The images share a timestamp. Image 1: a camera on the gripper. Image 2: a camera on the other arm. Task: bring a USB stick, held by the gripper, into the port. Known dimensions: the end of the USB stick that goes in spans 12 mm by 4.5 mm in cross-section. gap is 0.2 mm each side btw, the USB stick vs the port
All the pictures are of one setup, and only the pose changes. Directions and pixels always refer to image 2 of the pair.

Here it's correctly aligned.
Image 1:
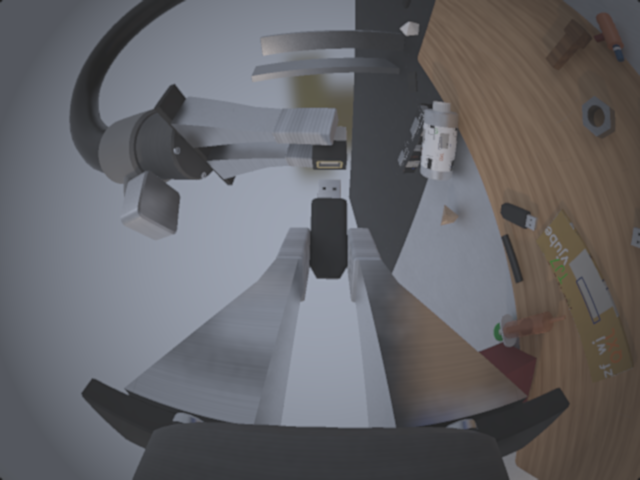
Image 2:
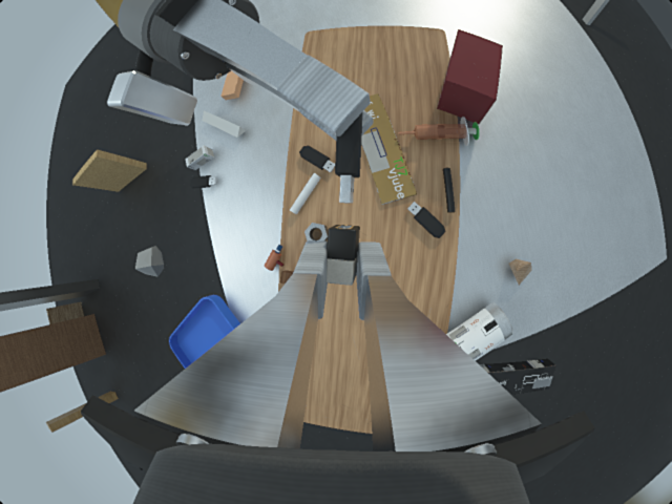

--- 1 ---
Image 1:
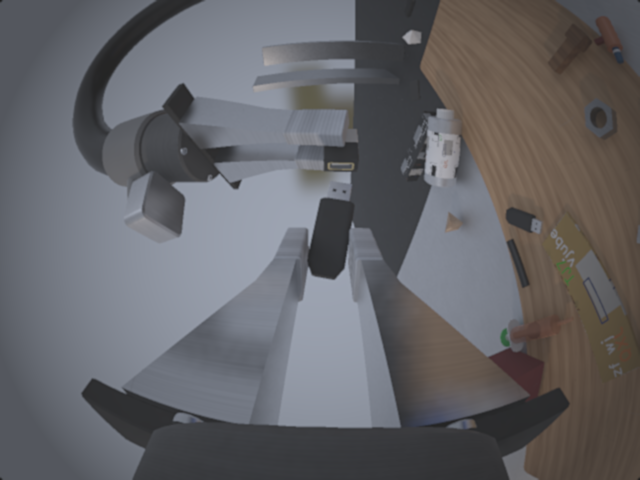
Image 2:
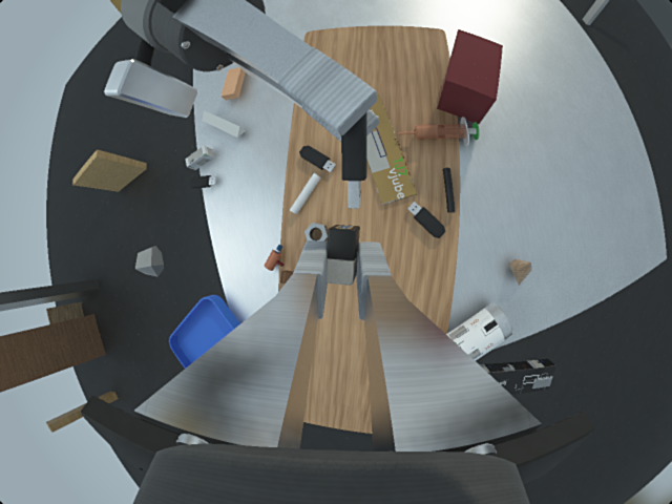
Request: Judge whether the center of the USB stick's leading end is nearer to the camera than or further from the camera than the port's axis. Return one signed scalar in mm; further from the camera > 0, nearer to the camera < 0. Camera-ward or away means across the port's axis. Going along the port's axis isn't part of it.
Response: -0.5
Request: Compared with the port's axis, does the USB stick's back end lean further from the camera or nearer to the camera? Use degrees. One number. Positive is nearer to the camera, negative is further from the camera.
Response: 9
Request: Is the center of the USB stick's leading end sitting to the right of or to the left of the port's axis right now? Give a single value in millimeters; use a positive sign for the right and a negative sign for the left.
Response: 3.8
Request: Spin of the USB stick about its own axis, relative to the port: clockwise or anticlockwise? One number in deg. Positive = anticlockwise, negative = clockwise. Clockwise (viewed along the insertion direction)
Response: 0
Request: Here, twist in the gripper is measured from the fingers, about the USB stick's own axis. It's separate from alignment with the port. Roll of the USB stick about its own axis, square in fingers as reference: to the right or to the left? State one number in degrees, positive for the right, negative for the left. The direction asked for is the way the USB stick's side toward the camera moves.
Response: 0

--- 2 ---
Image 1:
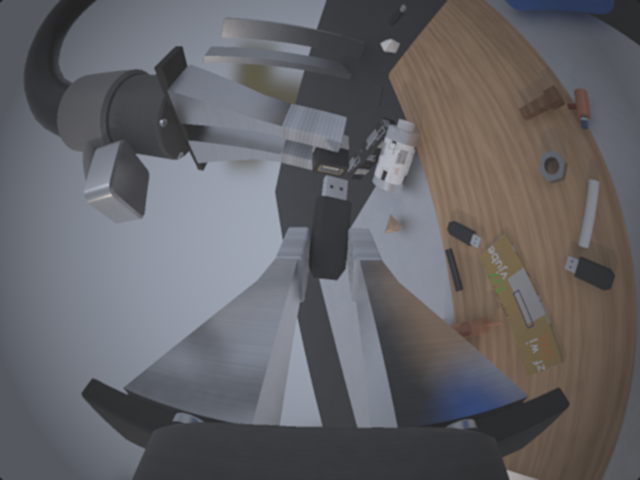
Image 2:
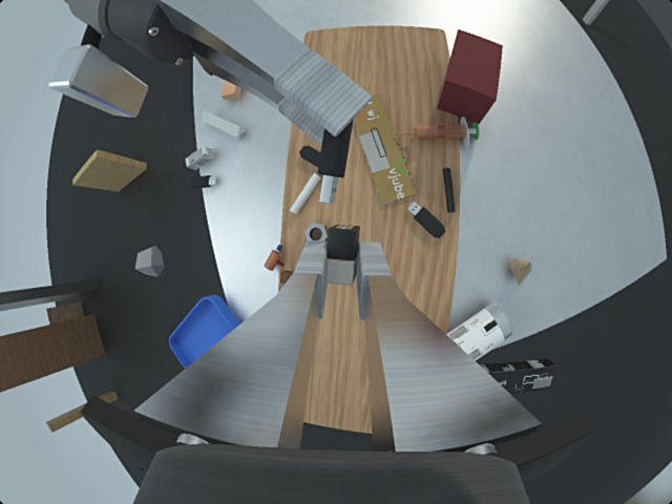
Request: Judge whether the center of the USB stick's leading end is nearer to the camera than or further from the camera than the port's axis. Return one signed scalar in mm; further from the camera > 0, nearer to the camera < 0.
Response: 1.6
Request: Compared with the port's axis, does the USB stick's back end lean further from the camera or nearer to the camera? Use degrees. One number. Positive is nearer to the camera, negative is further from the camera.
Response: 4
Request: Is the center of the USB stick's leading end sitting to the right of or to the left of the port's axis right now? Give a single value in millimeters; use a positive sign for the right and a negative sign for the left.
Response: -8.5
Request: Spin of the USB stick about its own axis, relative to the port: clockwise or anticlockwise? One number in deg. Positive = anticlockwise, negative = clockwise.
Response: -1
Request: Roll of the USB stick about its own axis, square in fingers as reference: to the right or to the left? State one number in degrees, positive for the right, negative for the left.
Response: -20

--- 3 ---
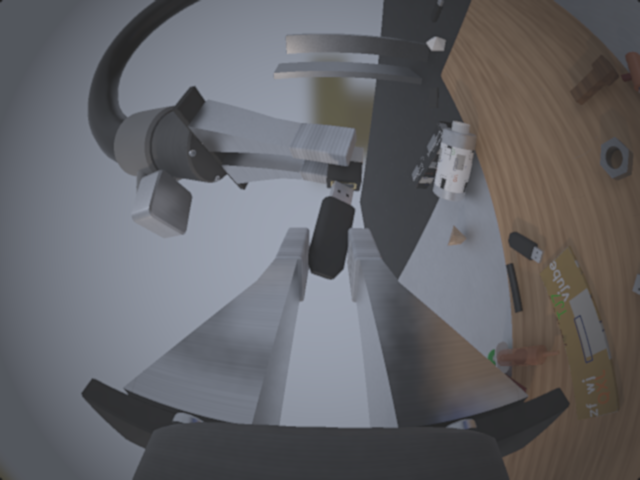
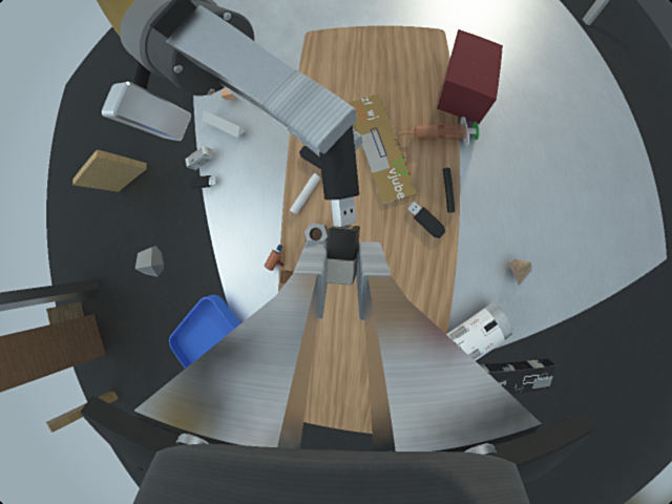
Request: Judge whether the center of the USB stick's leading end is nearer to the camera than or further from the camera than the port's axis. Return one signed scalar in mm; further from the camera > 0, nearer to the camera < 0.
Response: 0.0
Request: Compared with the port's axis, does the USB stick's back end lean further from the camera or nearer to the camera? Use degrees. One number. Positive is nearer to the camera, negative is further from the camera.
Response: 5
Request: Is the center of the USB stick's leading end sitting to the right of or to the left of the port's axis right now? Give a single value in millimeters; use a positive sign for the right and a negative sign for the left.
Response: 0.0
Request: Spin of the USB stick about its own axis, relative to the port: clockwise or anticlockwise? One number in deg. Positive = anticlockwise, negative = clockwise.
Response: -25
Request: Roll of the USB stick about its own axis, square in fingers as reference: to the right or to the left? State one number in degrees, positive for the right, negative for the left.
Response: -27

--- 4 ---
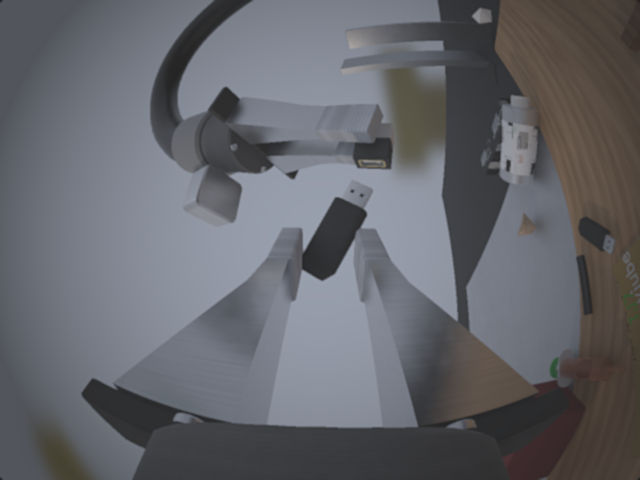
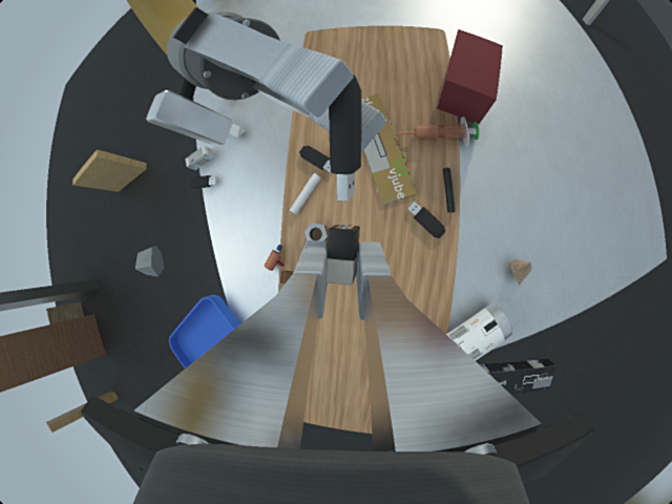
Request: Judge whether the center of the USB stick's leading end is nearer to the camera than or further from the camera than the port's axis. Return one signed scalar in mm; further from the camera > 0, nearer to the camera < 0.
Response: -3.4
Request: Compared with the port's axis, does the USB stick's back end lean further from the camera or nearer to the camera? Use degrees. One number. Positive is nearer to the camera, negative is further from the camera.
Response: 19
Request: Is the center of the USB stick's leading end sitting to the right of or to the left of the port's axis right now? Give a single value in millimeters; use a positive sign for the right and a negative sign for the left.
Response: -0.2
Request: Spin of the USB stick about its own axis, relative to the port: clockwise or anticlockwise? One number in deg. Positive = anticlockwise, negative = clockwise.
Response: -8
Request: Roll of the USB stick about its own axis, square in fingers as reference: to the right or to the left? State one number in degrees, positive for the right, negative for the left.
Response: 13
